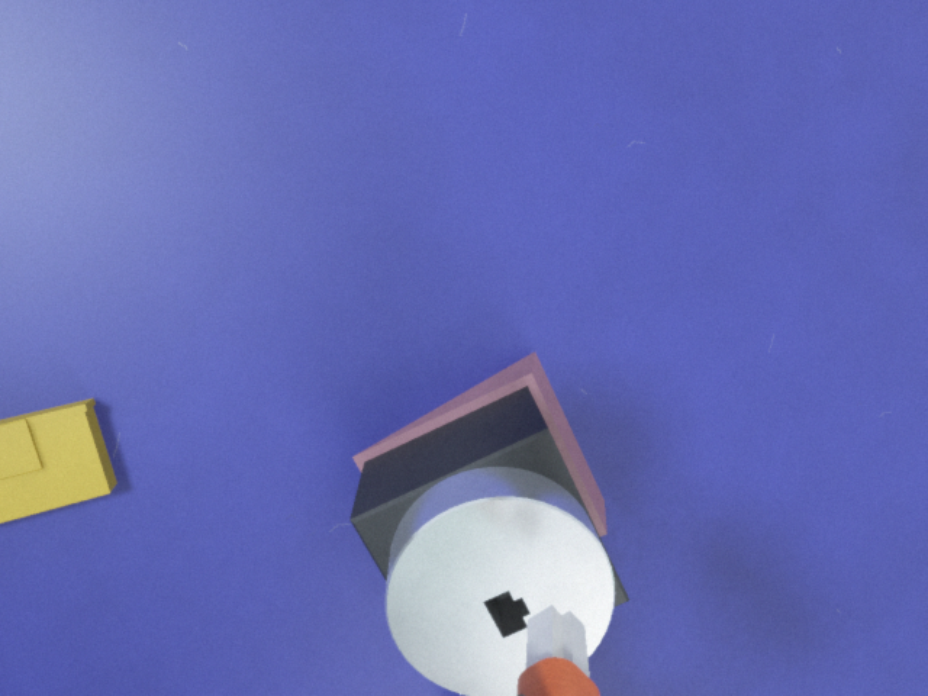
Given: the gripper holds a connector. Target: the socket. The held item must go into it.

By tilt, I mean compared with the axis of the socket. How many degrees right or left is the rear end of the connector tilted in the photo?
11° left.

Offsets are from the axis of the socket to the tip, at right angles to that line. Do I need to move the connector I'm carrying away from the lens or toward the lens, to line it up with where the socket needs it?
I need to move it away from the lens.

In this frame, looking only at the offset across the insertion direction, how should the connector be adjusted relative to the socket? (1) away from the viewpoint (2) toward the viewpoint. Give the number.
1

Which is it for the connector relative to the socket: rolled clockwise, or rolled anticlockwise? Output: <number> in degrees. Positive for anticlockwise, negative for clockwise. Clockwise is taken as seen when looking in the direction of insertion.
16

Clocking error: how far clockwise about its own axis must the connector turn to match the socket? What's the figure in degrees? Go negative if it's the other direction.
16
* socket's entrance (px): (505, 614)
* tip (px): (557, 629)
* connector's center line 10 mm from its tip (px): (557, 666)
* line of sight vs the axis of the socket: 38 degrees
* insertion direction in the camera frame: [-0.05, -0.24, 0.97]
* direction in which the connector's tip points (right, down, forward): [0.12, -0.32, 0.94]
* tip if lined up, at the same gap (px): (517, 681)
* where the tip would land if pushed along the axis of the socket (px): (539, 568)
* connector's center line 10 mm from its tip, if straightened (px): (566, 663)
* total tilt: 11 degrees
